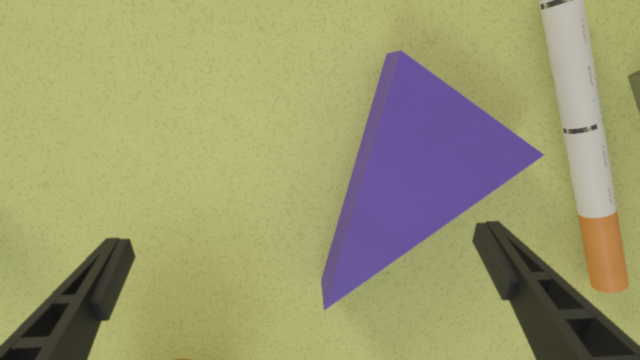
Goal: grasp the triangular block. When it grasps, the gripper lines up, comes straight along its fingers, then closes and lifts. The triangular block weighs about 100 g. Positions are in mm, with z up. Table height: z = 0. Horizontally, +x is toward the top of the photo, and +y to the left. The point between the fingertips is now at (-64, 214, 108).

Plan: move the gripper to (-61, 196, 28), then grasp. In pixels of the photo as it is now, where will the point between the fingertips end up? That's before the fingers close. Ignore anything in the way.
(347, 159)

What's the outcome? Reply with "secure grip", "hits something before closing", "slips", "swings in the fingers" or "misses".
hits something before closing

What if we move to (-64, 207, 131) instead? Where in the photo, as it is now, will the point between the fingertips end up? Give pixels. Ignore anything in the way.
(344, 284)

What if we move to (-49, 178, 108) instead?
(463, 173)

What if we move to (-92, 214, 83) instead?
(305, 294)

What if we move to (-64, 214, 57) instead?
(303, 185)

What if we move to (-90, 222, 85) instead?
(275, 292)

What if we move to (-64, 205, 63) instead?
(330, 189)
